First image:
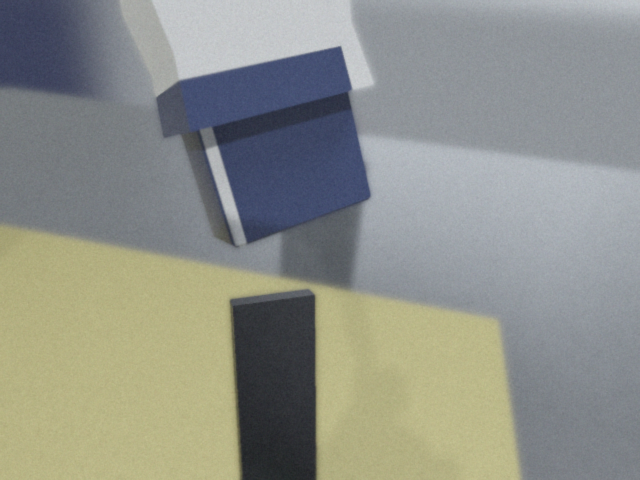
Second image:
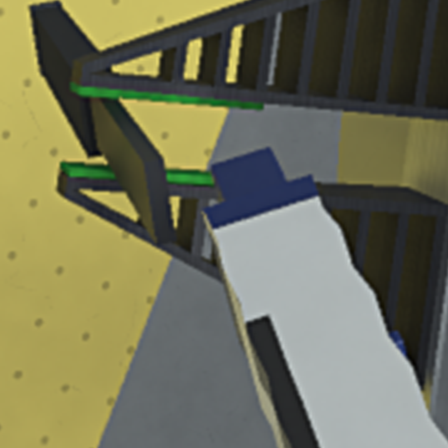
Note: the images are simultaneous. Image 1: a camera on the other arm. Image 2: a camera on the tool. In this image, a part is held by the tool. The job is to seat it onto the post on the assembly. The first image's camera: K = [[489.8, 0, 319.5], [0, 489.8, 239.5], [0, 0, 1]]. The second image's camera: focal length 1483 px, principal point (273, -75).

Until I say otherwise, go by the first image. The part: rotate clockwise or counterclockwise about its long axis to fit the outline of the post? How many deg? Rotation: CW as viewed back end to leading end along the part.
Clockwise, 8°

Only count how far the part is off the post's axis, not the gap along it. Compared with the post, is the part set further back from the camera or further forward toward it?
Further forward

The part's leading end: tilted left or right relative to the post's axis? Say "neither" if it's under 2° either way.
Right

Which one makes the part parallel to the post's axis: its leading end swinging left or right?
Left

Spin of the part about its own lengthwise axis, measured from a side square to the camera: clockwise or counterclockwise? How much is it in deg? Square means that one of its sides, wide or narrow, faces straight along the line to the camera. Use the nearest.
Counterclockwise, 22°

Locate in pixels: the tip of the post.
(272, 296)

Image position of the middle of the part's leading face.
(293, 219)

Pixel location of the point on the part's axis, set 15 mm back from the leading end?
(246, 44)

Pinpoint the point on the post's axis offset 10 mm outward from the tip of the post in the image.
(269, 206)

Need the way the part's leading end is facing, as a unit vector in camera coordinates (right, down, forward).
[0.24, 0.93, 0.27]

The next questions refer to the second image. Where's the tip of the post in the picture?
(160, 202)

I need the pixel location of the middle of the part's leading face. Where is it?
(254, 211)

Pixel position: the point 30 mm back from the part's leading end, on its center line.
(330, 390)

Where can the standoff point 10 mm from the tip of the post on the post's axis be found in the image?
(177, 228)

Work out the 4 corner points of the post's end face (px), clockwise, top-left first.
(143, 162), (164, 158), (176, 241), (156, 245)

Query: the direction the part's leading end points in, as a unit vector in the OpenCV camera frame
[-0.22, -0.31, 0.92]

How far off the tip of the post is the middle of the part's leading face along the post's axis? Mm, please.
10.2 mm

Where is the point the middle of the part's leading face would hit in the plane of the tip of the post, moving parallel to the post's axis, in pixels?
(232, 185)

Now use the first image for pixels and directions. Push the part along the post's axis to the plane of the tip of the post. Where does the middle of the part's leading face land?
(295, 324)

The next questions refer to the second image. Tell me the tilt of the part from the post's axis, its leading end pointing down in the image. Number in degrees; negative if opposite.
-14

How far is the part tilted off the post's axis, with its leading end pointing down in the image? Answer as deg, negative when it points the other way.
-14
